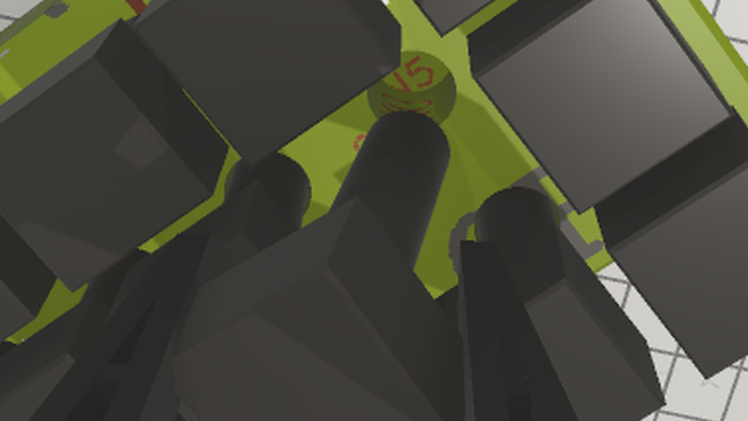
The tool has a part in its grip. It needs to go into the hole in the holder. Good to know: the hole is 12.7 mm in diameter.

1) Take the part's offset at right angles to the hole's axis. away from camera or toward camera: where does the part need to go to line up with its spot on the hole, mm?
toward camera, 2.9 mm
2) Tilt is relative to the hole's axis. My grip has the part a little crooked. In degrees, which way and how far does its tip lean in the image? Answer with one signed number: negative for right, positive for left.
-9.8°
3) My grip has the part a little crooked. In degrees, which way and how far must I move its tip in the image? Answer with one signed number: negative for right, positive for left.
9.8°
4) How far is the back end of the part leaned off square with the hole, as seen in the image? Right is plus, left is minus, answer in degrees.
-9.8°
